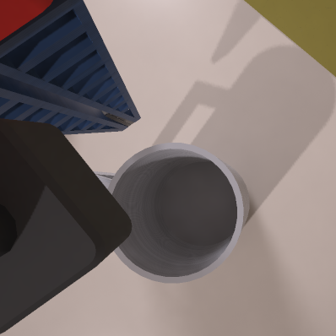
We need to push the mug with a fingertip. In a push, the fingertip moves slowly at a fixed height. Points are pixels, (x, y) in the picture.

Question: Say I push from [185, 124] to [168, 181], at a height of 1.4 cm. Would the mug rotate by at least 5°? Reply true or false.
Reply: true
